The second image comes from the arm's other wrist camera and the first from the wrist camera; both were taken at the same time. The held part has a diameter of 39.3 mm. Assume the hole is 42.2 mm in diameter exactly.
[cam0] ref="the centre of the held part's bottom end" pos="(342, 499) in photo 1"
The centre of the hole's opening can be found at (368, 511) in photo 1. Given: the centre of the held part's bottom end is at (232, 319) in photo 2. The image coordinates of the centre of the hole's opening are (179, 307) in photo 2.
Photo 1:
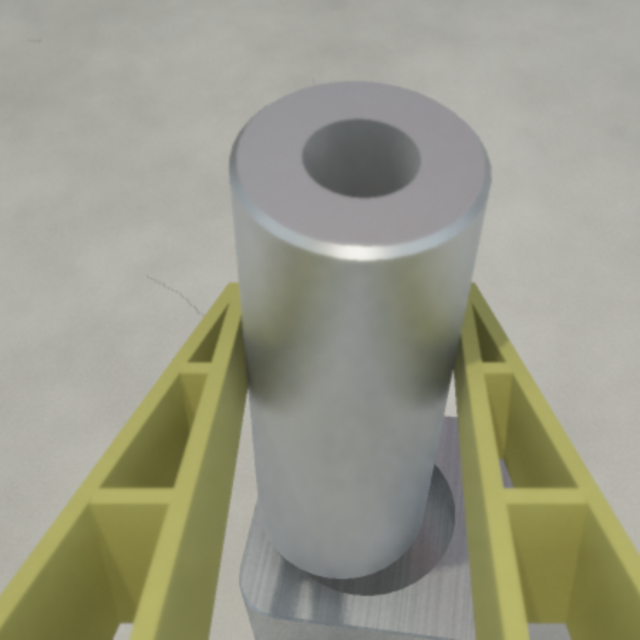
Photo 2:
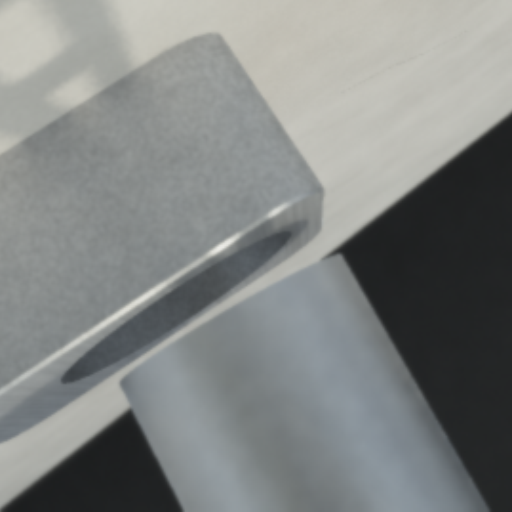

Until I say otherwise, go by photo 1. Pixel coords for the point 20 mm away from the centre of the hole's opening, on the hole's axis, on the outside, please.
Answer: (366, 469)
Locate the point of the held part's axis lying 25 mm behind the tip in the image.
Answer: (345, 443)
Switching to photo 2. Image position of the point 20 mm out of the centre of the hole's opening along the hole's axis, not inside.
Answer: (248, 420)
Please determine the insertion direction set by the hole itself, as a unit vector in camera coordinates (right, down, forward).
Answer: [-0.54, -0.80, 0.25]
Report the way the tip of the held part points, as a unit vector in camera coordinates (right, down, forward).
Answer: [-0.49, -0.83, 0.25]
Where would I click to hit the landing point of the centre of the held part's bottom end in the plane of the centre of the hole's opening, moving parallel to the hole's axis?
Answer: (210, 285)
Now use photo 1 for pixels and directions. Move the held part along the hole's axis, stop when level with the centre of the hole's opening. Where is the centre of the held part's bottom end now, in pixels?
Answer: (343, 511)
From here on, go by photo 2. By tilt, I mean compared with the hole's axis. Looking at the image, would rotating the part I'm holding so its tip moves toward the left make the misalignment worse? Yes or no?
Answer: No
